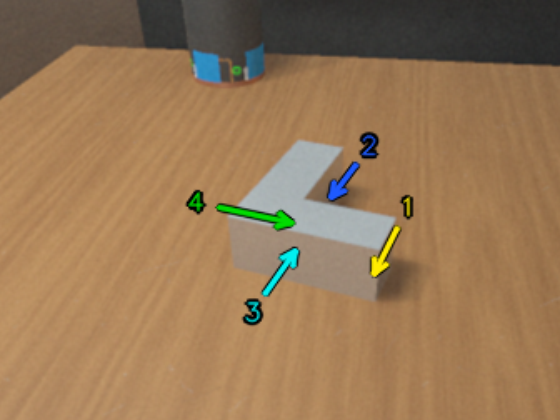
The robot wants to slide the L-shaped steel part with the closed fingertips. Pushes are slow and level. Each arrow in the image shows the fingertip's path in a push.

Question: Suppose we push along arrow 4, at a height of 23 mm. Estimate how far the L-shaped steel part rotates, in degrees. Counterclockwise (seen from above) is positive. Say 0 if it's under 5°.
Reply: 26
